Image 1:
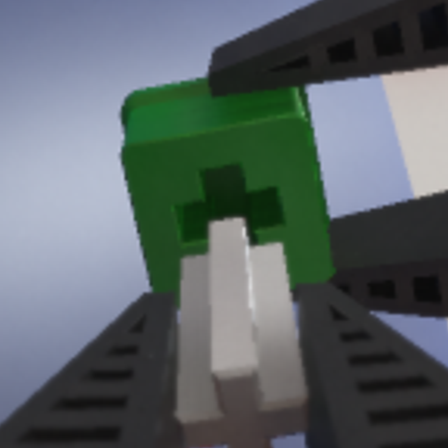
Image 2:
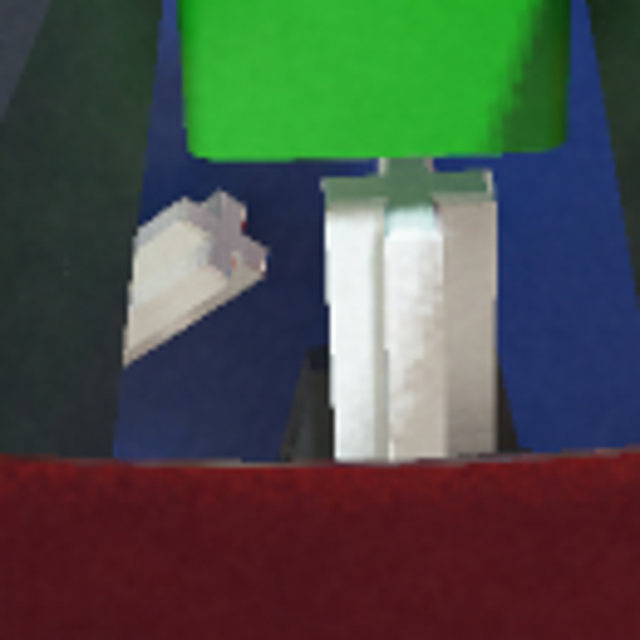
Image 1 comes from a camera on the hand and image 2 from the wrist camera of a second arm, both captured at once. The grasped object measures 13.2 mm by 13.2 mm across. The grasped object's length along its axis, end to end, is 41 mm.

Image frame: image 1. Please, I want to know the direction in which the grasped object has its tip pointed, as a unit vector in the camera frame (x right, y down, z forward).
[-0.01, -0.16, 0.99]
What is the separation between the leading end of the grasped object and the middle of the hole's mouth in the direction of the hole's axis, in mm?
11.4 mm
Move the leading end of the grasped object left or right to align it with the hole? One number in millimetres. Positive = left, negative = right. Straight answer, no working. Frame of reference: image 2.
2.3
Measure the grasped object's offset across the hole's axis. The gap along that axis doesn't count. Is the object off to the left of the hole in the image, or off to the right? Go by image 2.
It's off to the right.
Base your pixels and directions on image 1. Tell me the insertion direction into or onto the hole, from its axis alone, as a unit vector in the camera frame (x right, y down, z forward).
[-0.01, -0.16, 0.99]
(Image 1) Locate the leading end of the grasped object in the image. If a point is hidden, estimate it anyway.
(234,263)
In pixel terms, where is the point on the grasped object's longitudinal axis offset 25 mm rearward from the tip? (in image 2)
(413,413)
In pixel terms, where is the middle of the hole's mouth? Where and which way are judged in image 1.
(229,216)
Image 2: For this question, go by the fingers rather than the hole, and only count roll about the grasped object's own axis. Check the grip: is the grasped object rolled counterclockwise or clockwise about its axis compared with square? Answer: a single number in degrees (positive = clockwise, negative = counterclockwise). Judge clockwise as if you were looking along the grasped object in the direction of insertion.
-6
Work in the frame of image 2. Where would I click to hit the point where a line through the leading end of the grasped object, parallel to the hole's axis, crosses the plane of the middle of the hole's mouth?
(406,65)
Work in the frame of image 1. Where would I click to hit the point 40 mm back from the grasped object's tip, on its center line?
(244,419)
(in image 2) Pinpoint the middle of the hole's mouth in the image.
(375,65)
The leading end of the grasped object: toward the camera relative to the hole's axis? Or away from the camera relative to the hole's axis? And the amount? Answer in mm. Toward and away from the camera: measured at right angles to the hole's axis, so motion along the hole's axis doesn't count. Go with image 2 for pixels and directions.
0.0 mm
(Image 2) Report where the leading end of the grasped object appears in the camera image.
(408,185)
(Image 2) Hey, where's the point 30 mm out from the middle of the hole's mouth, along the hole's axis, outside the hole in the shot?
(384,360)
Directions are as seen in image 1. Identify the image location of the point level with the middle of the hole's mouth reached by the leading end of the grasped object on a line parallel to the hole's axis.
(232,231)
